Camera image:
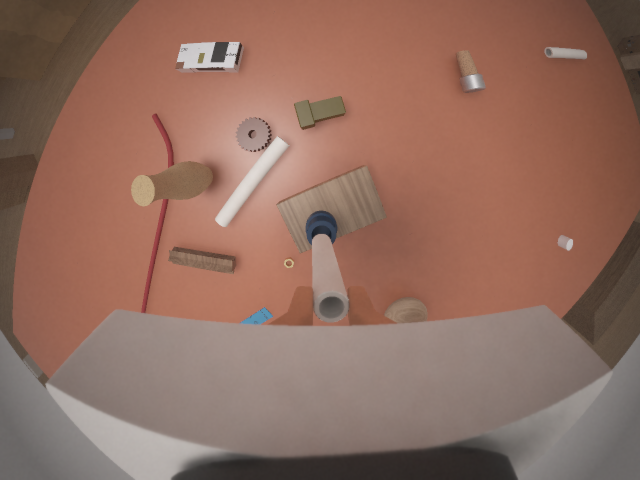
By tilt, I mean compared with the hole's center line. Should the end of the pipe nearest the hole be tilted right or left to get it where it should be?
right
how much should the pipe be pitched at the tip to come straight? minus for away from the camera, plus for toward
+3°
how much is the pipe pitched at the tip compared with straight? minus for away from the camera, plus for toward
-3°
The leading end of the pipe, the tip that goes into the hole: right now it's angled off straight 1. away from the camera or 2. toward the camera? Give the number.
1
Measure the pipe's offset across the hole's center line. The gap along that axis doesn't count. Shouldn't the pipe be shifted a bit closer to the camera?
Yes
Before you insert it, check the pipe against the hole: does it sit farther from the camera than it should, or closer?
Farther
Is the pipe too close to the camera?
No.
